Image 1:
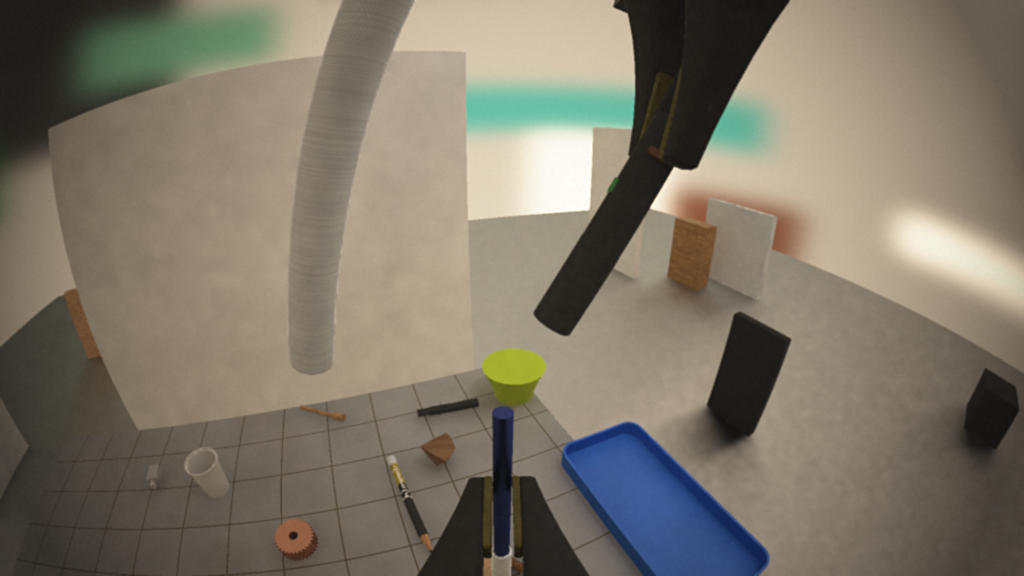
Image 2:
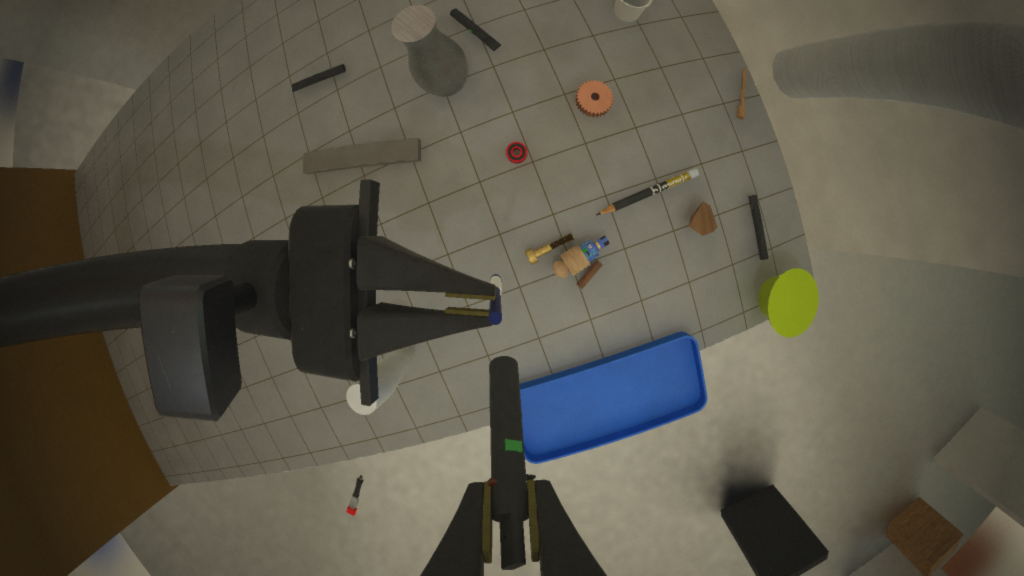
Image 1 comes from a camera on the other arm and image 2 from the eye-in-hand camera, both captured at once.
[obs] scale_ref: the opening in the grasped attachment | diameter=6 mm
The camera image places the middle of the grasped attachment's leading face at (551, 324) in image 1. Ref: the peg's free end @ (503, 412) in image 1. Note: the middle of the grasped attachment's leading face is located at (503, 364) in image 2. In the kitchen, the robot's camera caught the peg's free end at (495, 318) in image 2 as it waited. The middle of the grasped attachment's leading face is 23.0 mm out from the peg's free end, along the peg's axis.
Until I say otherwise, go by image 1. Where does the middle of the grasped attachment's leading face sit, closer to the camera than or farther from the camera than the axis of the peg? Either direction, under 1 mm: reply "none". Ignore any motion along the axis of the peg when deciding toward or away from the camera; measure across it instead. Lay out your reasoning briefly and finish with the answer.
Image 1: leading end at (551, 324), peg at (503, 412)
Image 2: leading end at (503, 364), peg at (495, 318)
Let g be the gap along the axis, d the offset away from image 1's camera, and s the offset to the right in image 1
s ≈ 10.8 mm
In image 1 it looks 20.7 mm out along the axis: 0.81 g + 0.59 d - 0.04 s = 20.7
In image 2 it looks 3.1 mm across the axis (right is positive): 0.99 d - 0.11 s = 3.1
Solving: g = 22.9 mm, d = 4.3 mm
Final answer: farther
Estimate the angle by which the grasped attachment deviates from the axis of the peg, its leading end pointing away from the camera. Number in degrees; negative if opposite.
-5
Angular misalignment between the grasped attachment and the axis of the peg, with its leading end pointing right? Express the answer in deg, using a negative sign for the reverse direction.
-29
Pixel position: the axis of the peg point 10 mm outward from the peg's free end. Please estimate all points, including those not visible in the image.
(503, 379)
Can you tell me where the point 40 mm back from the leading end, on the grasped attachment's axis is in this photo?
(641, 179)
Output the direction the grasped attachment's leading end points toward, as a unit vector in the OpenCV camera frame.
[-0.51, 0.83, 0.22]
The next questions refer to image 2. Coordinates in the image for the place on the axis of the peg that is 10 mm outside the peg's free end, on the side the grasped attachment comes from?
(495, 324)
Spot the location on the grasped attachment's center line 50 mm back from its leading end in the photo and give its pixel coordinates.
(509, 499)
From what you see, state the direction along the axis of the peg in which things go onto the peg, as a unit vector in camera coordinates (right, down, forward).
[-0.04, -0.17, 0.98]
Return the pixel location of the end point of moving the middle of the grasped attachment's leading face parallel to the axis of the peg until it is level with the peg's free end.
(502, 344)
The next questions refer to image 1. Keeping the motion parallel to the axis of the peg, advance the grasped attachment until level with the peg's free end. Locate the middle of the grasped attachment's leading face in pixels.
(545, 404)
